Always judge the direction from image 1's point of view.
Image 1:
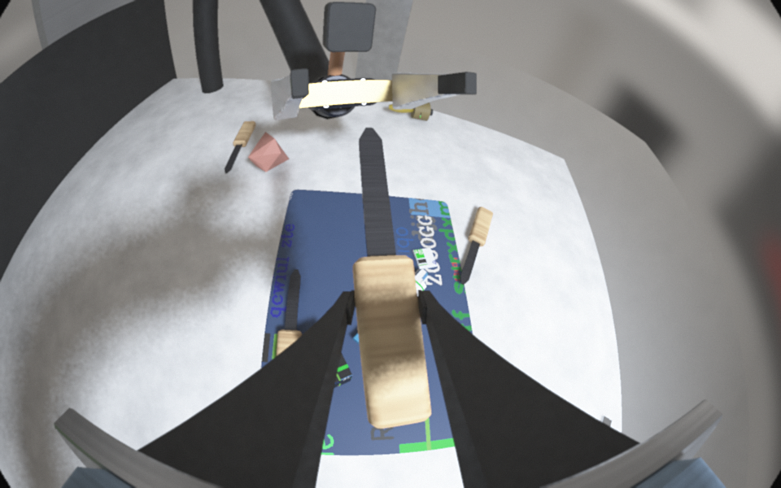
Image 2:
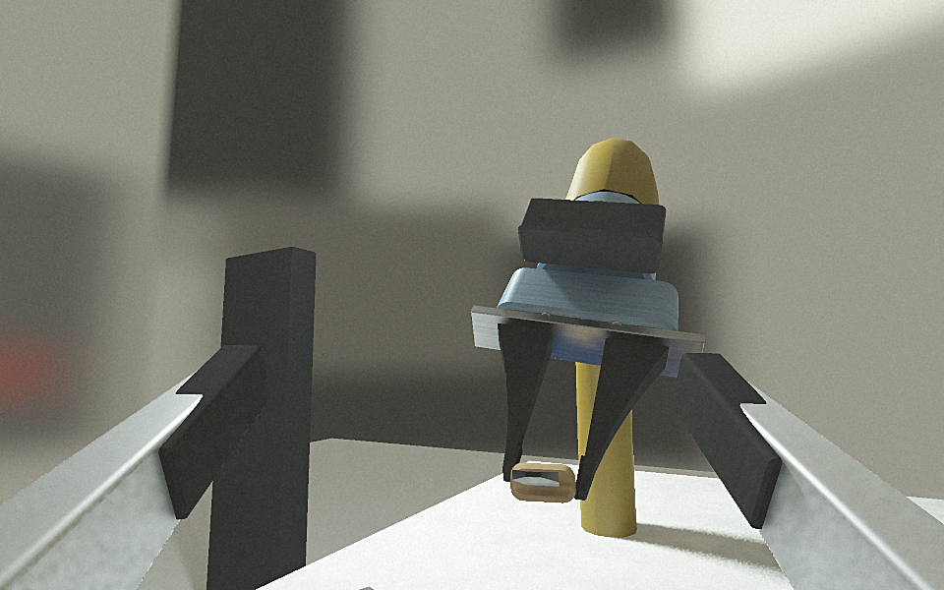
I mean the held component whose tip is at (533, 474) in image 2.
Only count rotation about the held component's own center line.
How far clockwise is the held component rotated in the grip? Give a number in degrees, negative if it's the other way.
+10.3

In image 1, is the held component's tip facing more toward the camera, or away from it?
away
